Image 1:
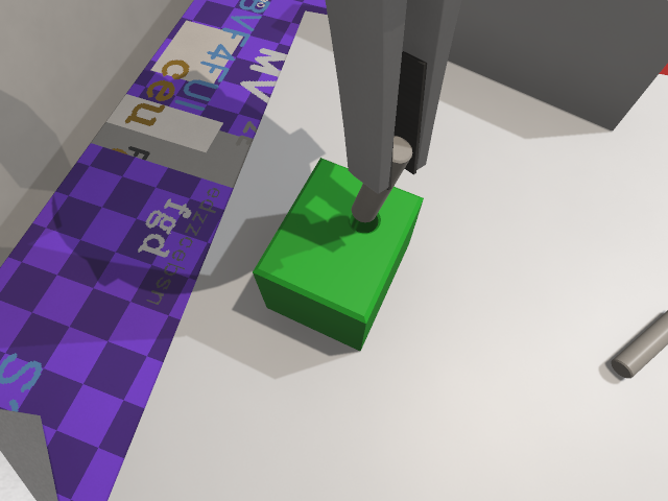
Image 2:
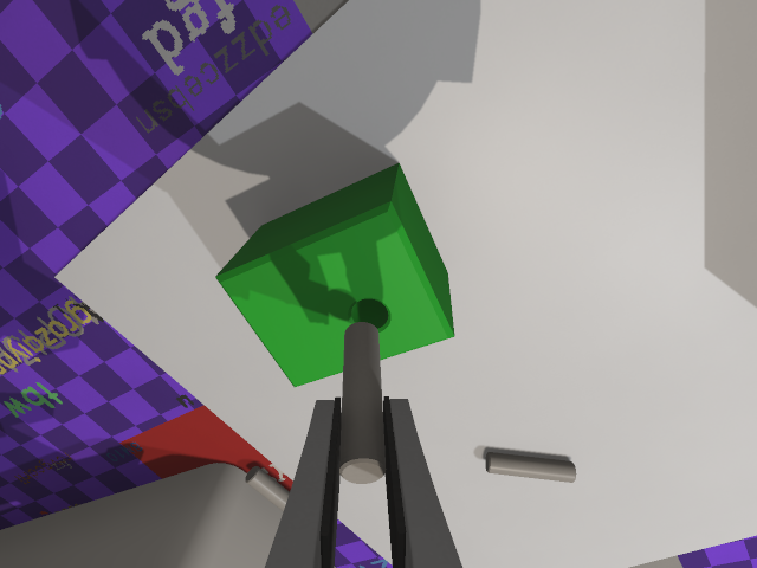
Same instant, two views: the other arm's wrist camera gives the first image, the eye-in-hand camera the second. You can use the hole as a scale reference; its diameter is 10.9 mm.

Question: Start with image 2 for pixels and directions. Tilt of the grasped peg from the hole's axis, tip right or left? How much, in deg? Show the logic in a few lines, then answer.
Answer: Tip at (361, 333)
30 mm back along its center line: (362, 428)
If it were straight, that would be at (344, 414)
The difference has a component of 21.0 px right
At about 4.58 px/mm, that's 21.0 / 4.58 = 4.6 mm
Its rear end leans asin(4.6 / 30) = 9° that way, so its tip points left
So: left, 9°
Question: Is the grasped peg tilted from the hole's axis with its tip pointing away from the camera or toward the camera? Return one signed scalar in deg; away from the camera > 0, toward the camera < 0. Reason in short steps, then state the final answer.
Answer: Tip at (361, 333)
30 mm back along its center line: (362, 428)
If it were straight, that would be at (344, 414)
The difference has a component of 12.1 px away from the camera
At about 3.24 px/mm, that's 12.1 / 3.24 = 3.7 mm
Its rear end leans asin(3.7 / 30) = 7° that way, so its tip points toward the camera
So: -7
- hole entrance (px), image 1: (364, 219)
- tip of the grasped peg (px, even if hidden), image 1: (363, 211)
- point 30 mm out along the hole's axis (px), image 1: (369, 175)
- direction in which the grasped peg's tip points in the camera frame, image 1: [-0.20, 0.39, 0.90]
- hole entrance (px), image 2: (369, 316)
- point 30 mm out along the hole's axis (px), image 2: (355, 387)
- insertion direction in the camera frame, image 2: [0.09, -0.49, 0.87]
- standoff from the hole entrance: 8.0 mm
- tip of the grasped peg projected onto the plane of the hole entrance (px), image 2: (365, 317)
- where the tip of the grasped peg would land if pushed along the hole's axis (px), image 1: (362, 222)
